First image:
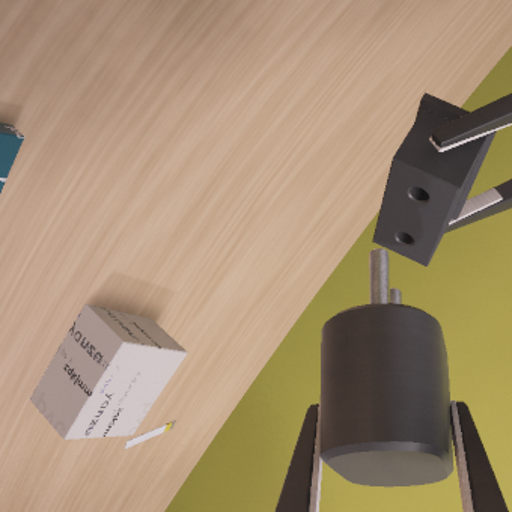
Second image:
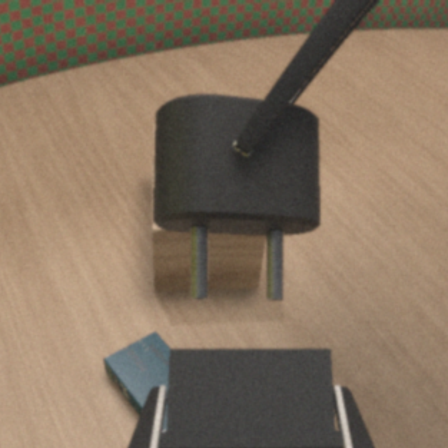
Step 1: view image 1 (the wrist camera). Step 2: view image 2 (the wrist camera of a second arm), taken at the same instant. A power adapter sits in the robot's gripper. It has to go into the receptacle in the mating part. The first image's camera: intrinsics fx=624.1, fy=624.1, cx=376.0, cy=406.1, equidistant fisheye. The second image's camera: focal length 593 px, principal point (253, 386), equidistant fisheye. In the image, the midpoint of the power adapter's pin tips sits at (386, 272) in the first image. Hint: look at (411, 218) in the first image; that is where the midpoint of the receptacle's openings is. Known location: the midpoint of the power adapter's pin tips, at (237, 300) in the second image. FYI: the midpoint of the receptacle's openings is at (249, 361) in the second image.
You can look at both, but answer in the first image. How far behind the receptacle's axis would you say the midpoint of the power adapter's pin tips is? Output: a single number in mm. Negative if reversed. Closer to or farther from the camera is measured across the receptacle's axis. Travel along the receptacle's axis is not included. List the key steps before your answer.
The first image: leading end at (386, 272), receptacle at (411, 218)
The second image: leading end at (237, 300), receptacle at (249, 361)
Let g be the gap along the axis, d the offset away from the first image's camera, and s the offset to the right in the first image
s ≈ 0.9 mm
In the first image it looks 14.1 mm out along the axis: 0.81 g + 0.58 d = 14.1
In the second image it looks -2.8 mm across the axis (right is positive): -1.0 d - 0.09 s = -2.8
Solving: g = 15.5 mm, d = 2.7 mm
Answer: 2.7

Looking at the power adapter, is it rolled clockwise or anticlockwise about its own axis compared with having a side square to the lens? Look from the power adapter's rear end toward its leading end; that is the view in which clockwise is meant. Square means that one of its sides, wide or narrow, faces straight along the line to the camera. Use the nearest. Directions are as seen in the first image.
anticlockwise

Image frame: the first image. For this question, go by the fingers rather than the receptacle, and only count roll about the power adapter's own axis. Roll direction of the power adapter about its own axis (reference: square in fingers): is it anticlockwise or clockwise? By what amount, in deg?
10 degrees anticlockwise

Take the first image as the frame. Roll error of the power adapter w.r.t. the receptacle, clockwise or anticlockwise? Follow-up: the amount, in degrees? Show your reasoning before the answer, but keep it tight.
Across its leading end, its midline runs from (377, 273) to (395, 271)
Matched to the receptacle, that would run from (377, 272) to (395, 273)
So it's rolled about 18° anticlockwise
Answer: 18 degrees anticlockwise
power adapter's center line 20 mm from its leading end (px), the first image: (388, 351)
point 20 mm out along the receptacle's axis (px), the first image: (377, 280)
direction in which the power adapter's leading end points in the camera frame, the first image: [-0.02, -0.95, 0.30]
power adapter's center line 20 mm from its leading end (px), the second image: (237, 218)
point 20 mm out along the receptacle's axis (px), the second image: (249, 284)
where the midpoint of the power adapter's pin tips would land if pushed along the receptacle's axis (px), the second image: (237, 360)
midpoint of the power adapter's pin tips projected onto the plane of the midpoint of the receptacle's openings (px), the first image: (411, 225)

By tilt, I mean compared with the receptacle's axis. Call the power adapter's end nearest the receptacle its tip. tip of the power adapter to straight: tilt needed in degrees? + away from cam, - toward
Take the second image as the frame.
-25°

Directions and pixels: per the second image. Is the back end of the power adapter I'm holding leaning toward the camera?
Yes.
